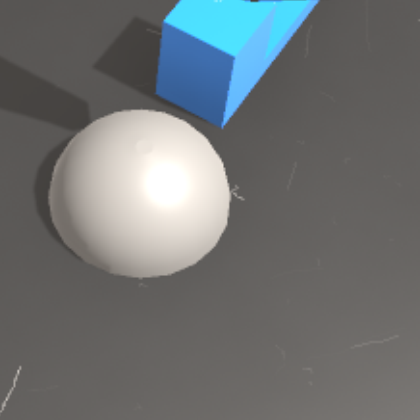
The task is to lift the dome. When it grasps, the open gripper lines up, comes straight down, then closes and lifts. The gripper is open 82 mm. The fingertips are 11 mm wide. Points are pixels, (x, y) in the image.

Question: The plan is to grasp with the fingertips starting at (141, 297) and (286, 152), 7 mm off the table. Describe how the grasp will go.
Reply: A finger catches its edge, and pushes it aside.
